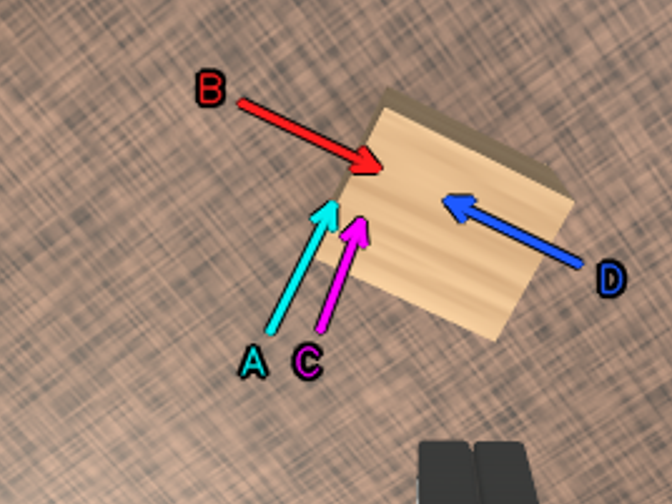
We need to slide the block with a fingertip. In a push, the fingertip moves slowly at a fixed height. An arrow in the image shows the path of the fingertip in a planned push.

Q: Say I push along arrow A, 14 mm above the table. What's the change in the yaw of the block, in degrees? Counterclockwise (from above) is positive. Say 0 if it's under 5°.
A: -23
